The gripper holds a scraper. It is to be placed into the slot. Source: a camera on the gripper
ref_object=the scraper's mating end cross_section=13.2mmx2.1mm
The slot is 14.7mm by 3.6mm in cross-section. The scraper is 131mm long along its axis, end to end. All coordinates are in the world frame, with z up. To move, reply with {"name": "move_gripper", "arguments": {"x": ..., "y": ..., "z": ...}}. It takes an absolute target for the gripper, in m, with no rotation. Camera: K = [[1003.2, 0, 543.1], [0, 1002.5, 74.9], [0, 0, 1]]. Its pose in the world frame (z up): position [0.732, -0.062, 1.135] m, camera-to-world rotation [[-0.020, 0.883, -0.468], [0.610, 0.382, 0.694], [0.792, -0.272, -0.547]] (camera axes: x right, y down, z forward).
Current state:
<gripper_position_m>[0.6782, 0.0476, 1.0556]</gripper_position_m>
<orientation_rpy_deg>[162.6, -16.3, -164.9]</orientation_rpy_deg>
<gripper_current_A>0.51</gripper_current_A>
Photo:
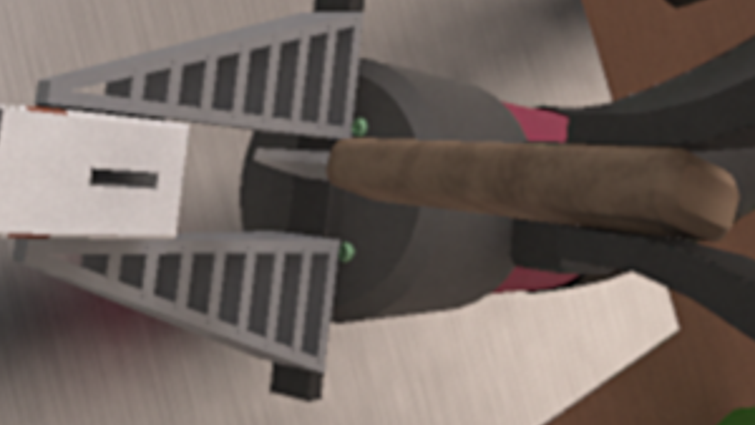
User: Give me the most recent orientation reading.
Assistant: [162.6, -16.3, -164.9]

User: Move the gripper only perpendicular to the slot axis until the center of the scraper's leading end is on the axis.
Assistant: {"name": "move_gripper", "arguments": {"x": 0.6919, "y": 0.0178, "z": 1.0536}}

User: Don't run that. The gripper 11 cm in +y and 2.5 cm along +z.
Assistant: {"name": "move_gripper", "arguments": {"x": 0.6782, "y": 0.1576, "z": 1.0806}}
